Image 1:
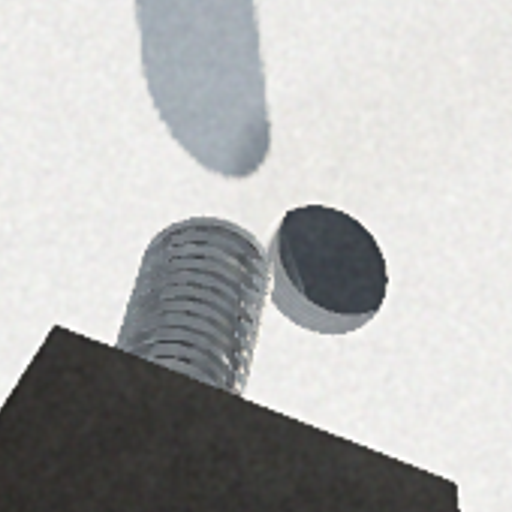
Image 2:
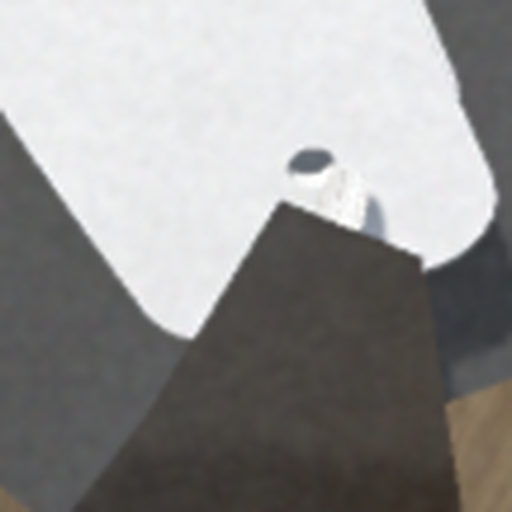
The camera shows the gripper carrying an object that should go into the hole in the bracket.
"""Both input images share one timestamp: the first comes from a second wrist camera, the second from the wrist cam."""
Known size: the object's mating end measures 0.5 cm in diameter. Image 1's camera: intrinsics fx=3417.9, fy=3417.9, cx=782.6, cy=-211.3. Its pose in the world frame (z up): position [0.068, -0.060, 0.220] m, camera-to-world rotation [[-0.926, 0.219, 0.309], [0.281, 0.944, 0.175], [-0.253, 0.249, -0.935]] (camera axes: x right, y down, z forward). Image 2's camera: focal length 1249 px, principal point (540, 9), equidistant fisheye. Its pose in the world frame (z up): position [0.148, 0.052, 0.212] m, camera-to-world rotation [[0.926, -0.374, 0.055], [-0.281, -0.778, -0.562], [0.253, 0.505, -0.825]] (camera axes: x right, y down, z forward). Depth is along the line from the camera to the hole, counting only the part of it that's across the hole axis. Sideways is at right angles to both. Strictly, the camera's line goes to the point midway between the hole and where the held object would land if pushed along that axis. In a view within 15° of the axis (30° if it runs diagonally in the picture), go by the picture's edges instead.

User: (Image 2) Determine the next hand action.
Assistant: Tilt the object's back end 14° to the right and 9° away from the viewer, pivoting on its tip. Move the object 3.2 mm to the left and 1.0 mm toward the viewer. Then slide it straight in.
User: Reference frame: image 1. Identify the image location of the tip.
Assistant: (209, 270)
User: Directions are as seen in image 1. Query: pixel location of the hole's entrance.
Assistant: (322, 270)
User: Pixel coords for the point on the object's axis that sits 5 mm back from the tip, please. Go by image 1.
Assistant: (187, 344)
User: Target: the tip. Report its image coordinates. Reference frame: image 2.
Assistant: (347, 186)
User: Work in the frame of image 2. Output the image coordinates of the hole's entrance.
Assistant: (311, 167)
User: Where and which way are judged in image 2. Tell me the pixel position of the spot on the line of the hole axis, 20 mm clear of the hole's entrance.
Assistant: (336, 298)
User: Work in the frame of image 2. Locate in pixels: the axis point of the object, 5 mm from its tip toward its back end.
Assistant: (340, 212)
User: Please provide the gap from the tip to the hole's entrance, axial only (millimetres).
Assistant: 2.9
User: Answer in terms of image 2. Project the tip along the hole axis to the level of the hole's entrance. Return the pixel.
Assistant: (343, 169)
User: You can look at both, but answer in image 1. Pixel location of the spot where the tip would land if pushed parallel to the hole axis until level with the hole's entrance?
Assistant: (241, 240)
